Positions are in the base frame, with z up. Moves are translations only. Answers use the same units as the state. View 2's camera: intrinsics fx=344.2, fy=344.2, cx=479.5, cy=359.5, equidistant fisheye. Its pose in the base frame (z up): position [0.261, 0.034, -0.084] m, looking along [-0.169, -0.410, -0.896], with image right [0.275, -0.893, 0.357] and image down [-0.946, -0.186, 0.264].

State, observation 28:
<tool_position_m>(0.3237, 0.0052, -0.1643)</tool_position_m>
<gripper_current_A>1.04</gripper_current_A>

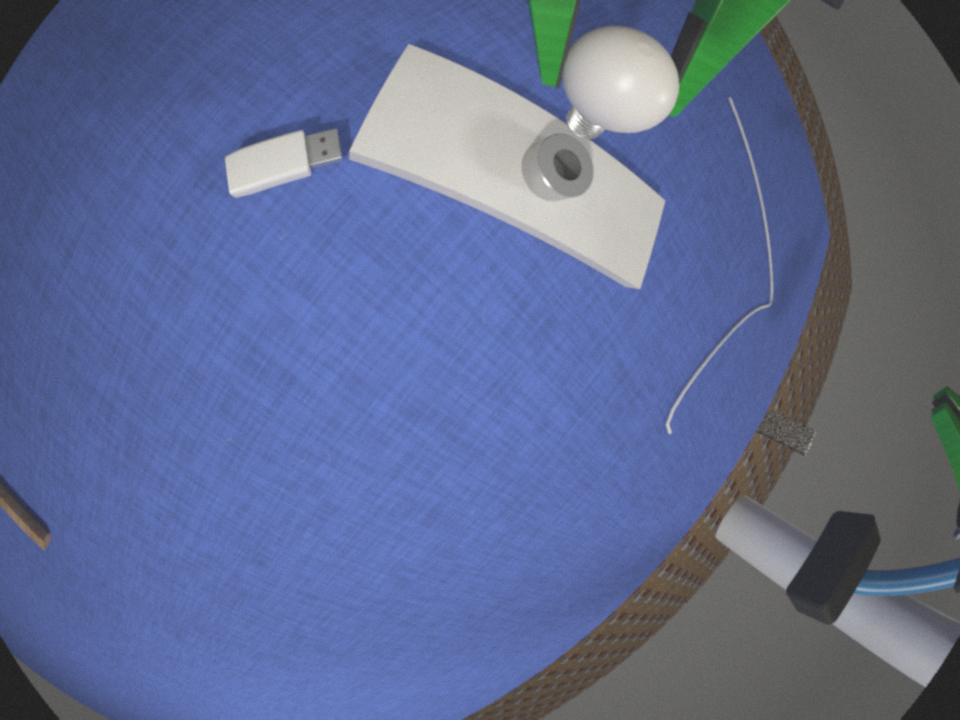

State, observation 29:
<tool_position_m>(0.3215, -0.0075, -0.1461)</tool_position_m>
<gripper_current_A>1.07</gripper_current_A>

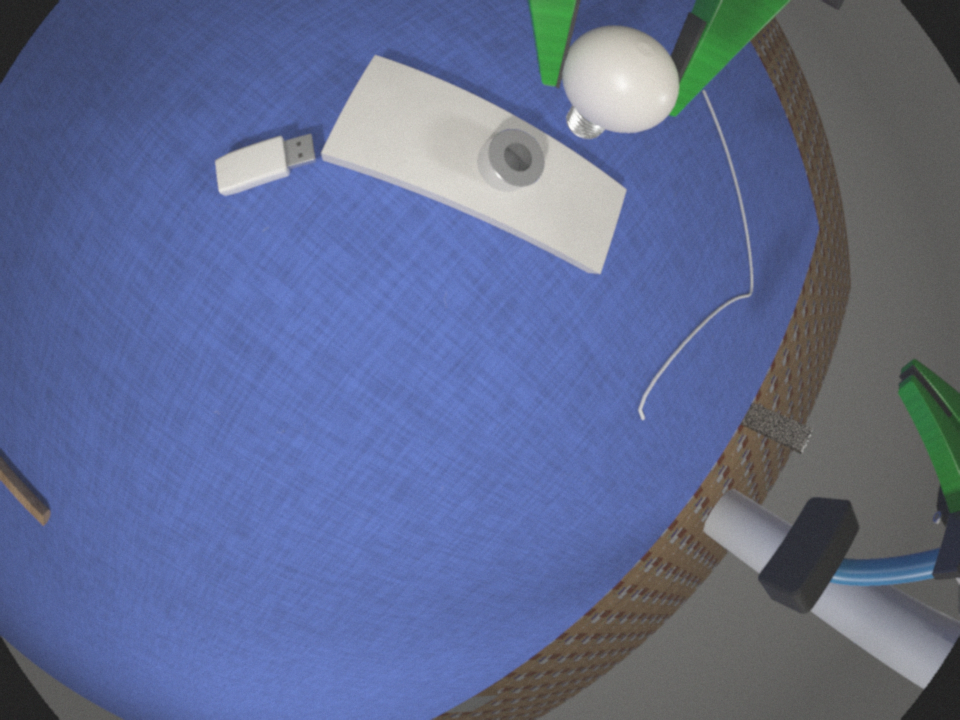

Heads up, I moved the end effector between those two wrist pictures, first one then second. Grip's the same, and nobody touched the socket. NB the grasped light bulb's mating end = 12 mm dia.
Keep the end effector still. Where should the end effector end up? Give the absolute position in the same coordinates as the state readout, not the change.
(0.3215, -0.0075, -0.1461)
